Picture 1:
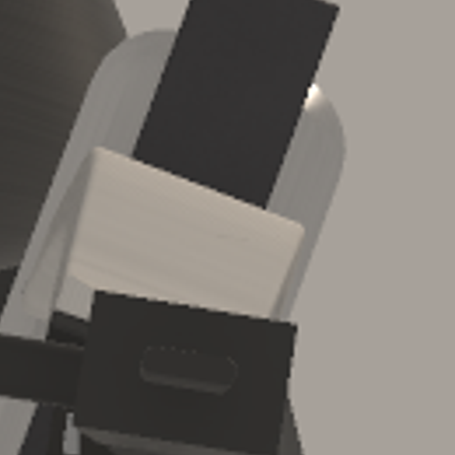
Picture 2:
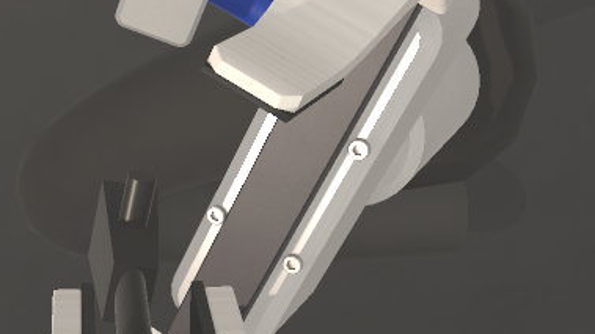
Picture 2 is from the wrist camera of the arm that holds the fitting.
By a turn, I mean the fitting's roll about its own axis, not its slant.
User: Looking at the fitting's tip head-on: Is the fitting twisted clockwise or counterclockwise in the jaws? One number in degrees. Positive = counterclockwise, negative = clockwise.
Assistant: 11
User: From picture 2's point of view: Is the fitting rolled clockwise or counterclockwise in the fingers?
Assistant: Clockwise
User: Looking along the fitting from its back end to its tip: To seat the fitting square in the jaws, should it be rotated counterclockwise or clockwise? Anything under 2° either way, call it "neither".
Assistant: Counterclockwise
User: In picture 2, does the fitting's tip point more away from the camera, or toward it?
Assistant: Away
